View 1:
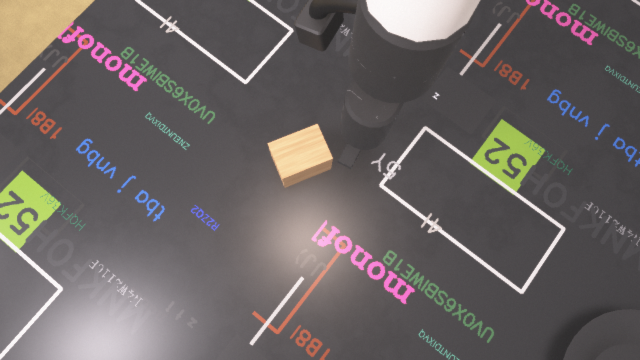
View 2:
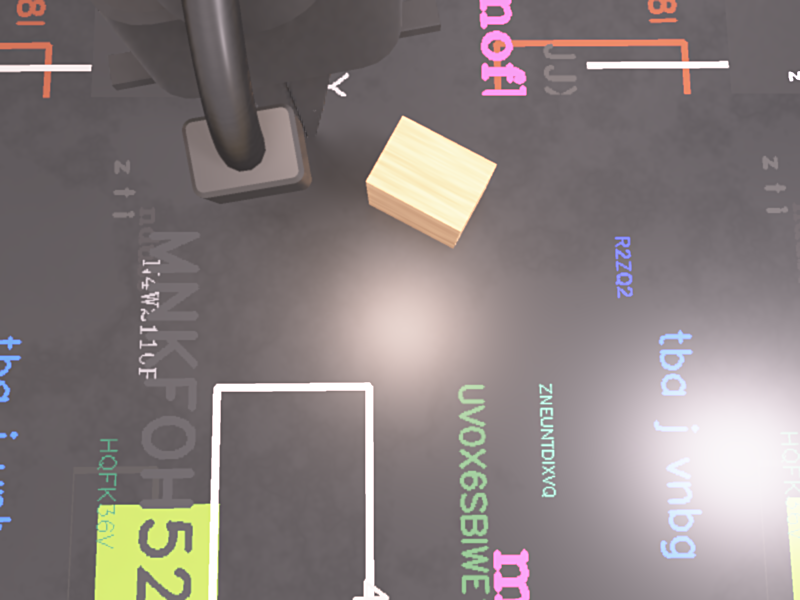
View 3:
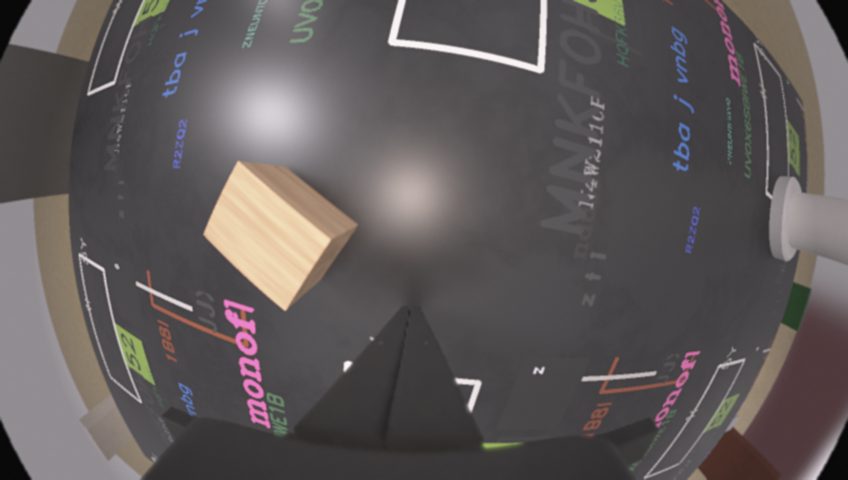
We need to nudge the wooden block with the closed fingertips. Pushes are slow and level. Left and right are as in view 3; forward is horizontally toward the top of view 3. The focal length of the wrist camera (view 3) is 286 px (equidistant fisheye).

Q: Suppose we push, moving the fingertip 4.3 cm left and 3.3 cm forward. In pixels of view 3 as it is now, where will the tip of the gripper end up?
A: (322, 249)

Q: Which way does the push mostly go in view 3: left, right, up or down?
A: left

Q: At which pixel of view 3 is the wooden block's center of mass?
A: (282, 229)

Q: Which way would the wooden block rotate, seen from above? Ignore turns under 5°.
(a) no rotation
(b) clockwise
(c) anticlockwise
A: a
